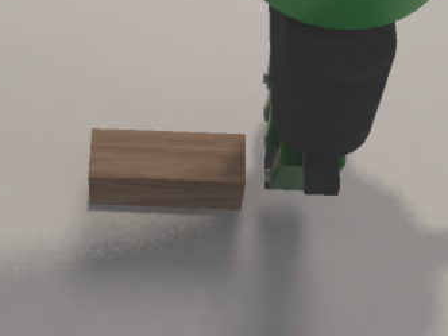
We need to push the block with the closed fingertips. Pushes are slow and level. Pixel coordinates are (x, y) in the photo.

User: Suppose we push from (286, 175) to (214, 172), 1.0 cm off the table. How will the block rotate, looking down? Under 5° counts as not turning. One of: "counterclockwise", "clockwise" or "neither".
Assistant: neither
